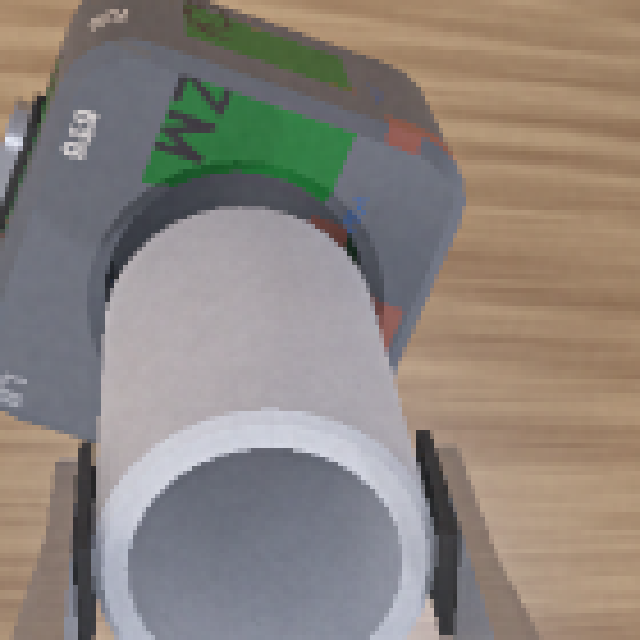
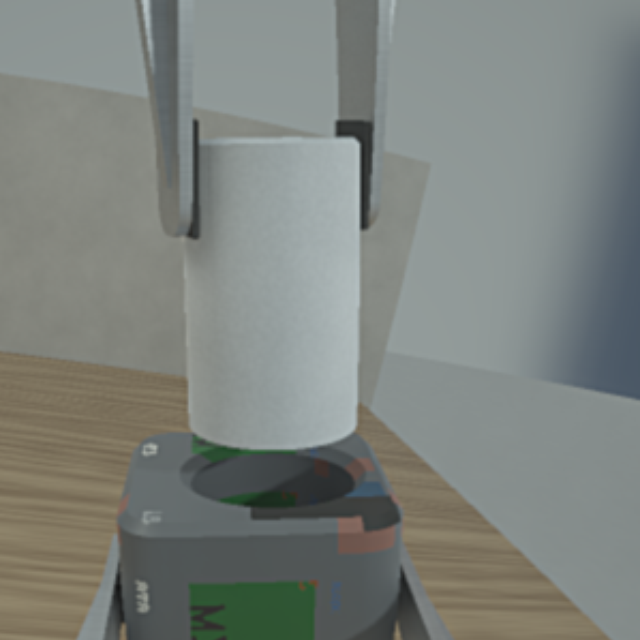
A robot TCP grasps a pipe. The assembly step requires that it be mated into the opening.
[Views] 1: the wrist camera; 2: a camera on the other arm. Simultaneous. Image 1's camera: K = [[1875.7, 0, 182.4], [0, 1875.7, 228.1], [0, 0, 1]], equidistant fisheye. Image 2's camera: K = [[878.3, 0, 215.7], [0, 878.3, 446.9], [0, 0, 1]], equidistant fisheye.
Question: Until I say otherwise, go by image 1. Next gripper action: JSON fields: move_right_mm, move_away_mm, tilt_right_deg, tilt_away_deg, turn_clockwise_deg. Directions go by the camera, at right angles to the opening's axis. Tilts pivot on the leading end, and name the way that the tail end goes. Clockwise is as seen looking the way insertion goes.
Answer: {"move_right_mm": -0.1, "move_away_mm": 0.1, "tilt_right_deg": 0, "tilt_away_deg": 0, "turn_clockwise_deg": 0}
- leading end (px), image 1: [239, 334]
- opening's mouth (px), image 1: [235, 302]
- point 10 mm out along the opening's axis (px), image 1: [239, 338]
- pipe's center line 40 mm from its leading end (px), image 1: [259, 515]
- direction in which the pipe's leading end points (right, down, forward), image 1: [-0.02, -0.35, 0.94]
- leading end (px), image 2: [272, 421]
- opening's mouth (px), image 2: [272, 470]
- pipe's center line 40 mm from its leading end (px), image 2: [271, 194]
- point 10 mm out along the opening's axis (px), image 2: [272, 418]
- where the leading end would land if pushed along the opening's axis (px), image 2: [272, 470]
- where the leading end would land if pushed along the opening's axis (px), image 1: [236, 301]

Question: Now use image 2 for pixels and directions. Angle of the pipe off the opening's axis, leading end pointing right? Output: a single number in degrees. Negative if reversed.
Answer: 0
